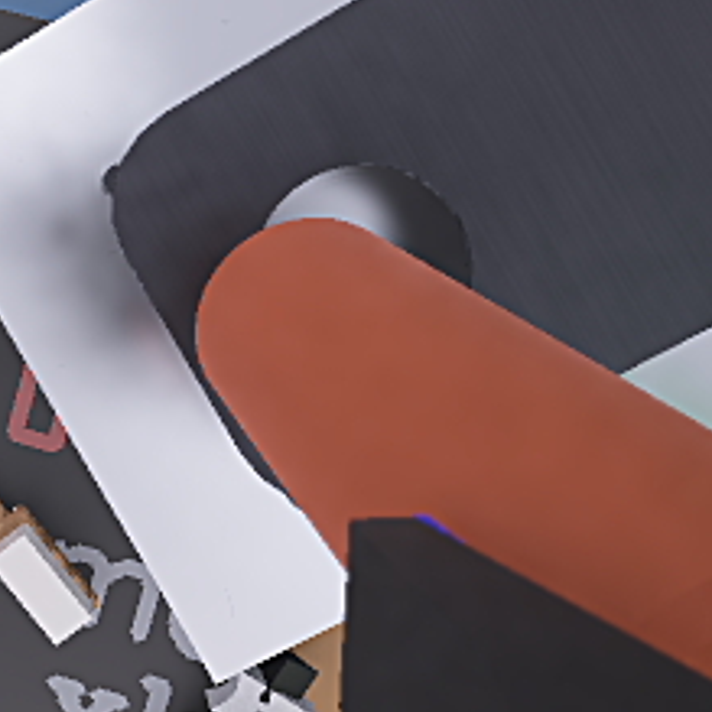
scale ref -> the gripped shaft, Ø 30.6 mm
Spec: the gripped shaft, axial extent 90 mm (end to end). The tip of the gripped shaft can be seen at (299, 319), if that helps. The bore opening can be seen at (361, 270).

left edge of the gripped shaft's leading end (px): (206, 322)
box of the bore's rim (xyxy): [254, 165, 472, 374]
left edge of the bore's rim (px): (253, 270)
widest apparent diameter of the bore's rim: 220 px
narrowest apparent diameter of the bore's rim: 208 px
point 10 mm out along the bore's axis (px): (379, 274)
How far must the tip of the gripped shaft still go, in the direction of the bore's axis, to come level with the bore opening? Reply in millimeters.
Unclear when looking along the axis: roughly 12 to 31 mm. A look from the side would settle it.
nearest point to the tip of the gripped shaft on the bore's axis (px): (400, 278)
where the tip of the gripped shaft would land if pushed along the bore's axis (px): (272, 307)
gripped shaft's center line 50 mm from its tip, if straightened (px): (410, 372)
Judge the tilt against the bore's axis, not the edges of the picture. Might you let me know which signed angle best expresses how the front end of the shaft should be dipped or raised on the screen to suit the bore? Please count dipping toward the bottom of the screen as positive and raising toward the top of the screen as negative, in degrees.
+13°
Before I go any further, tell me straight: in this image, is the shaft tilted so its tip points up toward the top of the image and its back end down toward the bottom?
Yes
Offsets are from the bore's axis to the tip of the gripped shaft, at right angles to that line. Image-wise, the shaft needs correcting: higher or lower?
Higher
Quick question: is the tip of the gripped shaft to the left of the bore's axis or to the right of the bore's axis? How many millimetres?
left, 14 mm
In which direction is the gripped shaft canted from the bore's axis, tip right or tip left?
left
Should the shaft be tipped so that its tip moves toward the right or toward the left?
Its tip should move toward the right.
